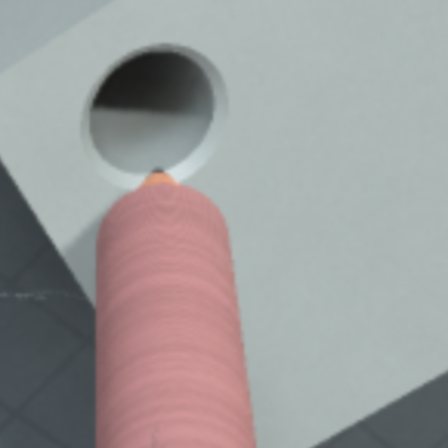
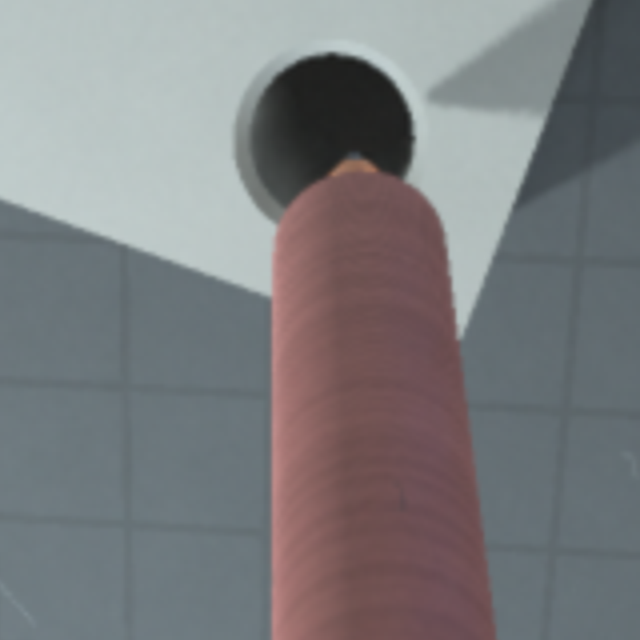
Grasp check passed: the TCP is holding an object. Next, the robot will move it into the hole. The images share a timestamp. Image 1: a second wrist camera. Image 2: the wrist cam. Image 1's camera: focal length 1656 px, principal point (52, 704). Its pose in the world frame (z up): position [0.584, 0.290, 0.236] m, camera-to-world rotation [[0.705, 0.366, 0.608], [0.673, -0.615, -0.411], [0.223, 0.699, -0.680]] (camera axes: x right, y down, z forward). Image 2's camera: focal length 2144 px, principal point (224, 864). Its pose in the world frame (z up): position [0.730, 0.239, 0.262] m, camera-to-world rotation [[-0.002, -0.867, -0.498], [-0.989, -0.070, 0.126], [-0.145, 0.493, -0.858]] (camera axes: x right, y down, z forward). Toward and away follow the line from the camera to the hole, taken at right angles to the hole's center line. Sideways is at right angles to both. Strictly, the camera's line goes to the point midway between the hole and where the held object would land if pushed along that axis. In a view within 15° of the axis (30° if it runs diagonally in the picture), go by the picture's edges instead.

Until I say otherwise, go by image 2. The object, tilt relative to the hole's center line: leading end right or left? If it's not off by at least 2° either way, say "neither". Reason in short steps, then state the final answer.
Leading end at (353, 160)
50 mm back along its center line: (371, 454)
If it were straight, that would be at (288, 310)
The difference has a component of 85.0 px right
At about 13.84 px/mm, that's 85.0 / 13.84 = 6.1 mm
Its rear end leans asin(6.1 / 50) = 7° that way, so its leading end points left
So: Left
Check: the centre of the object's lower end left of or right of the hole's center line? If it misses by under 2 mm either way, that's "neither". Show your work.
Leading end at (353, 160), hole at (330, 143)
Gap along the axis ≈ 8.6 mm
Pushed straight in, it lands at (362, 141)
Its miss has a component of 31.9 px right
Scale that way ≈ 10.58 px/mm
Offset = 31.9 / 10.58 = 3.0 mm
So: Right
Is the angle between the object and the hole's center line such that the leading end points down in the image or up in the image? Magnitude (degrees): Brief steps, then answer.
Leading end at (353, 160)
50 mm back along its center line: (371, 454)
If it were straight, that would be at (288, 310)
The difference has a component of 146.5 px down in the image
At about 13.59 px/mm, that's 146.5 / 13.59 = 10.8 mm
Its rear end leans asin(10.8 / 50) = 12° that way, so its leading end points up in the image
So: Up, 12°
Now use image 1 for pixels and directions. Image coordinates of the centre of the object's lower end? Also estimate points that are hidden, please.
(157, 173)
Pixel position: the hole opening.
(155, 119)
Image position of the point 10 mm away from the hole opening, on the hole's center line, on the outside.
(177, 158)
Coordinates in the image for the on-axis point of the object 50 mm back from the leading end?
(172, 401)
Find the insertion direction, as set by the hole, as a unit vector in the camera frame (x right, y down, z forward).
[-0.22, -0.70, 0.68]
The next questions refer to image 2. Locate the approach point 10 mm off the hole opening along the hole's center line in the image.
(319, 165)
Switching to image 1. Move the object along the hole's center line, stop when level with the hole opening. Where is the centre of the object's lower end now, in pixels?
(139, 139)
